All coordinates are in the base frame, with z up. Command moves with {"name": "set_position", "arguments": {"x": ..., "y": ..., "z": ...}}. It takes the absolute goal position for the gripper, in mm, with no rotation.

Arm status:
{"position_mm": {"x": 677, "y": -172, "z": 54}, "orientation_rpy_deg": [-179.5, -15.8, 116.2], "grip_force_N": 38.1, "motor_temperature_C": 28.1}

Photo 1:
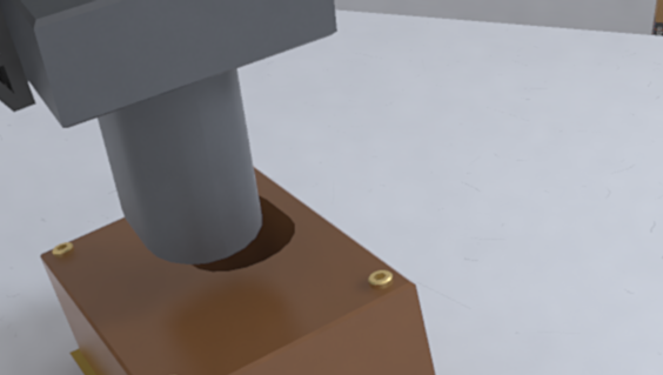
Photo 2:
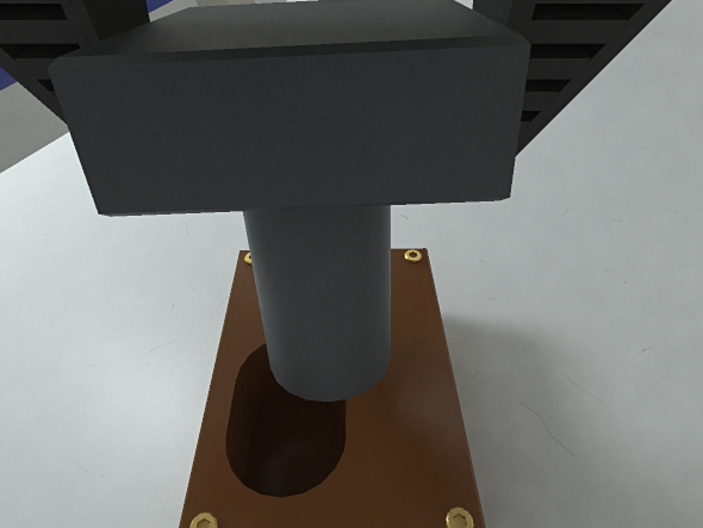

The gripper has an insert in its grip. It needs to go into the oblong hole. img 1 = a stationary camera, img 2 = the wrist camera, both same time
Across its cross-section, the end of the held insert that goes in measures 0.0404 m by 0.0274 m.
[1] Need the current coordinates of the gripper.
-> {"x": 677, "y": -172, "z": 54}
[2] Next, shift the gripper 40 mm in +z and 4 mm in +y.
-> {"name": "set_position", "arguments": {"x": 677, "y": -168, "z": 94}}
